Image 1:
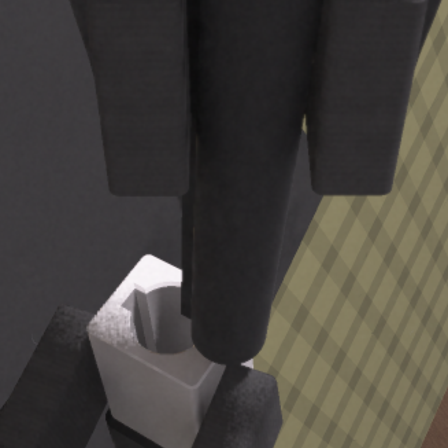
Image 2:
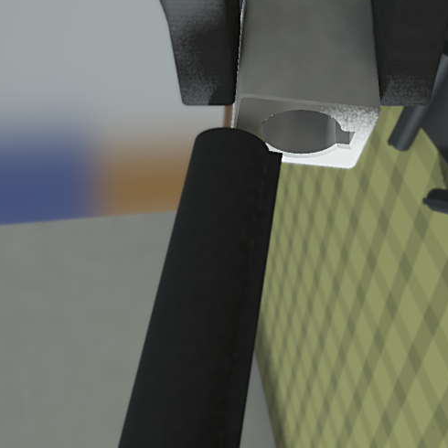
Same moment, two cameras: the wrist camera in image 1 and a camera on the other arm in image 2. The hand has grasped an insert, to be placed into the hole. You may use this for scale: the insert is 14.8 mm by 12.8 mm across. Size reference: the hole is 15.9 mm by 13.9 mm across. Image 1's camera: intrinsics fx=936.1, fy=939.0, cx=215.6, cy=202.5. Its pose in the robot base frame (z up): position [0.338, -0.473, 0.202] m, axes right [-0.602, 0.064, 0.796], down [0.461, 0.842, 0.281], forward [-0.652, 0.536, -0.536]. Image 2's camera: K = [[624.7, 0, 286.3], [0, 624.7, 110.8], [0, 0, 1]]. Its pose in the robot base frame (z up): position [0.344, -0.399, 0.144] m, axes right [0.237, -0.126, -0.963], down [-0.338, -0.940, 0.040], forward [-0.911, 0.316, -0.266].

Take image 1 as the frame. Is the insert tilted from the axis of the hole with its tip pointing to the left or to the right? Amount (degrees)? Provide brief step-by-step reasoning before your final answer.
Tip at (228, 330)
50 mm back along its center line: (247, 142)
If it were straight, that would be at (214, 124)
The difference has a component of 29.9 px to the right
At about 7.97 px/mm, that's 29.9 / 7.97 = 3.8 mm
Its rear end leans asin(3.8 / 50) = 4° that way, so its tip points to the left
=> left, 4°

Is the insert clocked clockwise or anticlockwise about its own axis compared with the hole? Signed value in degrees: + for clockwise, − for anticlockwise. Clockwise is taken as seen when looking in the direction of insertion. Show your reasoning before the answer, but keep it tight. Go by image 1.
Across its tip, its midline runs from (191, 309) to (267, 351)
Matched to the hole, that would run from (191, 309) to (266, 352)
So it's rolled about 1° anticlockwise
=> -1

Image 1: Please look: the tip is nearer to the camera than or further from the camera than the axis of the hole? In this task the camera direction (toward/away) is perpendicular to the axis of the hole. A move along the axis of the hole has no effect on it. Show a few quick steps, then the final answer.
Image 1: tip at (228, 330), hole at (168, 317)
Image 2: tip at (232, 149), hole at (301, 135)
Let g be the gap along the axis, d the offset away from image 1's camera, and s the offset to the right in image 1
s ≈ 9.9 mm
In image 1 it looks -3.8 mm out along the axis: 0.53 g + 0.84 d - 0.05 s = -3.8
In image 2 it looks 2.4 mm out along the axis: 0.84 g + 0.48 d + 0.26 s = 2.4
Solving: g = 3.2 mm, d = -5.9 mm
=> nearer
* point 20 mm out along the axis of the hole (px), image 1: (158, 249)
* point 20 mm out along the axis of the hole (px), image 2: (300, 245)
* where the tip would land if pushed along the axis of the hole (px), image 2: (233, 133)
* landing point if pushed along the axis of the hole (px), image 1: (229, 340)
